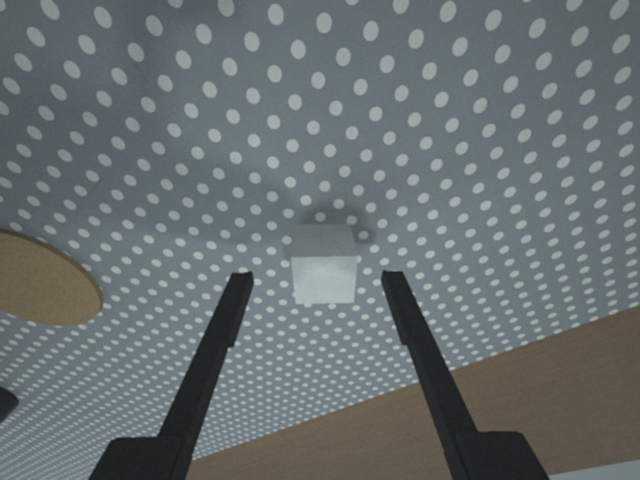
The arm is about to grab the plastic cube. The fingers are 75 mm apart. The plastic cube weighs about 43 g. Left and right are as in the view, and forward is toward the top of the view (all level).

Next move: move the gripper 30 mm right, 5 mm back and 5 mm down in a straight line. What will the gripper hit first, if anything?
The plastic cube
